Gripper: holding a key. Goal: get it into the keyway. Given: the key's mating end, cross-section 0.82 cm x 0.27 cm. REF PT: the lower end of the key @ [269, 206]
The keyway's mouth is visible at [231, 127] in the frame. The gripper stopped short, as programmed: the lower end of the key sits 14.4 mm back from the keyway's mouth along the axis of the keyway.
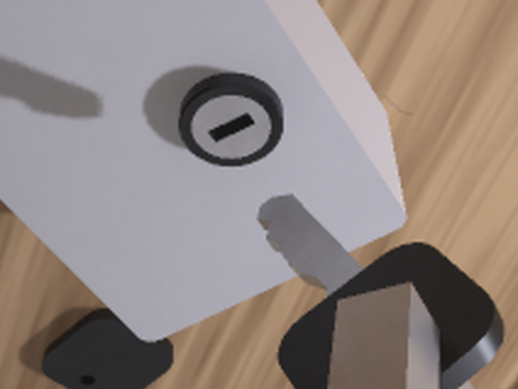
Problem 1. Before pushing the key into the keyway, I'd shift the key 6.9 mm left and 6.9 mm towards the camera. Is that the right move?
Not yet. Tilt the key's back end 19 degrees left and 16 degrees away from the camera, pivoting on its leading end. Roll it 4 degrees counterclockwise, as seen from its back end. Then make that move, and slide it straight in.
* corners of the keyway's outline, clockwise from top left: [207, 131], [247, 112], [255, 123], [215, 142]
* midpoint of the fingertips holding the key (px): [413, 351]
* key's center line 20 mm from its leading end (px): [312, 254]
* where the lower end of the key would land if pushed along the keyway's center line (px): [268, 156]
